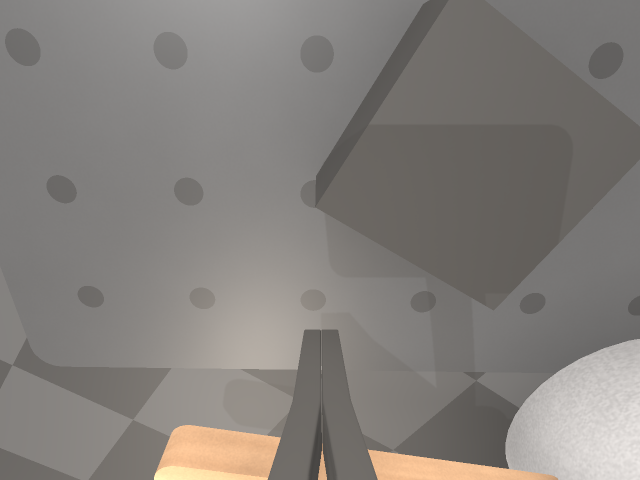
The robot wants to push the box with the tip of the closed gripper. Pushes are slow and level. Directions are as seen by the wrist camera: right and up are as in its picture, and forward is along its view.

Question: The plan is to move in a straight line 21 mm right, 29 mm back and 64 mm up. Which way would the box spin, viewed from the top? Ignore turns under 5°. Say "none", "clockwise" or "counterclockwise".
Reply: clockwise

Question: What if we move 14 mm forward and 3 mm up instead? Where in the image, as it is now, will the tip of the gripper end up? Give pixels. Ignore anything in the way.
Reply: [321, 335]

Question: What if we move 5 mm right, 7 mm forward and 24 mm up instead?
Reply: [334, 281]

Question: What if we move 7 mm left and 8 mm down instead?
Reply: [299, 375]

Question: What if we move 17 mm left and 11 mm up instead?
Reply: [272, 320]

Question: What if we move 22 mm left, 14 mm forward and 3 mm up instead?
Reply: [263, 334]
